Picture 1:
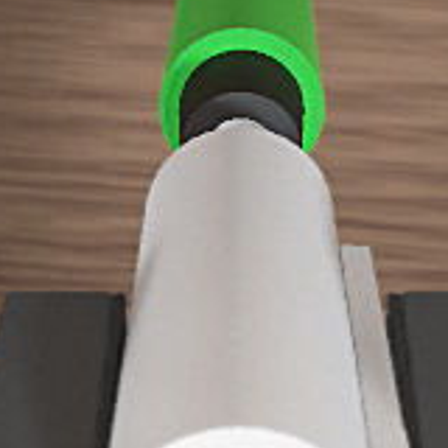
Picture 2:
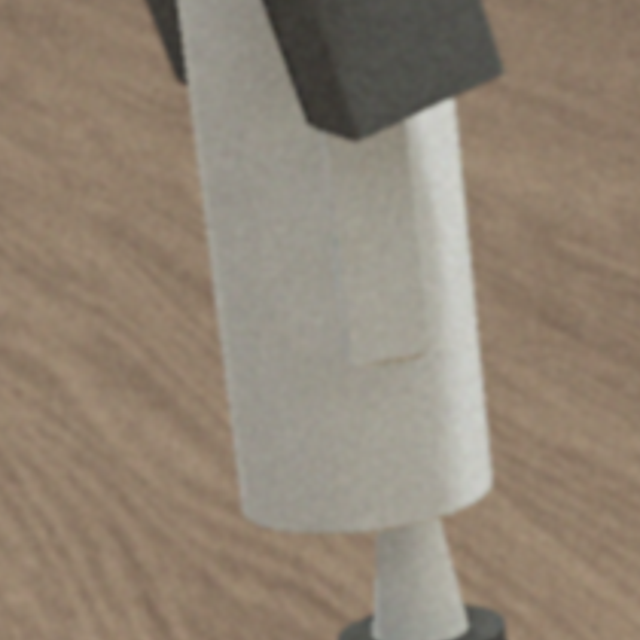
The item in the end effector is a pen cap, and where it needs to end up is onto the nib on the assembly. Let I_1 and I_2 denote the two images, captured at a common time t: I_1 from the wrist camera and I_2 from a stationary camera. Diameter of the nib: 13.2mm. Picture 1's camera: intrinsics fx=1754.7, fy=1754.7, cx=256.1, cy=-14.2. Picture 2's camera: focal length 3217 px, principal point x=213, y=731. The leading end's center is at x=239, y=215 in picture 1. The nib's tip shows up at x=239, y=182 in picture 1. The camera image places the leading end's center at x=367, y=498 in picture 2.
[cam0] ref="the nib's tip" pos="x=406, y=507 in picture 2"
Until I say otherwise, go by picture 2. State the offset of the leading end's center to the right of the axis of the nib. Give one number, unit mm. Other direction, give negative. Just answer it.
-3
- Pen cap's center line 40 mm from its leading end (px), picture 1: x=239, y=419
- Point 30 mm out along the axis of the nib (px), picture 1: x=235, y=316
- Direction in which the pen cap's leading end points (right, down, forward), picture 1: [-0.01, -0.23, 0.97]
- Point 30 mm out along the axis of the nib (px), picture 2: x=357, y=69
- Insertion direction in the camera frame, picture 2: [0.13, 0.93, 0.33]
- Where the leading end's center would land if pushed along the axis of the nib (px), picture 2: x=369, y=515
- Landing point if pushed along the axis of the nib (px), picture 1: x=239, y=210
